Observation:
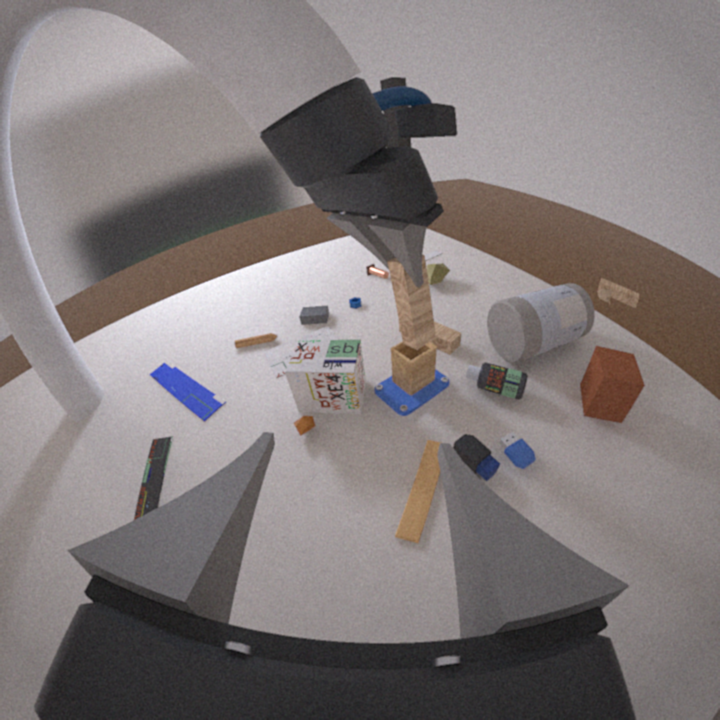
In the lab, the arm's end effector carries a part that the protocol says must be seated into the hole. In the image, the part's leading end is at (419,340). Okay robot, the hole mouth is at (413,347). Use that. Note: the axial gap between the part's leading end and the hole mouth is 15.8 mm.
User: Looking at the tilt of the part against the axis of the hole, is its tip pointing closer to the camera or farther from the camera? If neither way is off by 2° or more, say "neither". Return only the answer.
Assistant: closer

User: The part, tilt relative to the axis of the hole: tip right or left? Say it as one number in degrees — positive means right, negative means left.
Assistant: 8

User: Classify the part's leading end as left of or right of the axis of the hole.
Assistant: right

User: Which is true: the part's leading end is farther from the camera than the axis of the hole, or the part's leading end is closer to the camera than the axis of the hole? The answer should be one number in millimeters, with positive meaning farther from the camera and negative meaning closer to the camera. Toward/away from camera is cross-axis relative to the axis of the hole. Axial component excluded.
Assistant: -11

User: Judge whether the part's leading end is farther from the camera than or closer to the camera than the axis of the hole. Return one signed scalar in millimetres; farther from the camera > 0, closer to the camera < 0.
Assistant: -11

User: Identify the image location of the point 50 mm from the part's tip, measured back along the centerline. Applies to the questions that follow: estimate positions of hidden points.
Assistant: (410,284)

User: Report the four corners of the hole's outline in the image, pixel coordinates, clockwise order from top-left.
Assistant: (396,348), (416,337), (430,346), (411,358)

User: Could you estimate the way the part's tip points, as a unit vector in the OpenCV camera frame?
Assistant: [0.22, 0.82, 0.52]

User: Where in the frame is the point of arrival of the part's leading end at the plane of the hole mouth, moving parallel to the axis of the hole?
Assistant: (419,355)

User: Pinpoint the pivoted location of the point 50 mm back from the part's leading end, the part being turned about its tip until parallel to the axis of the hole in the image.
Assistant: (419,286)
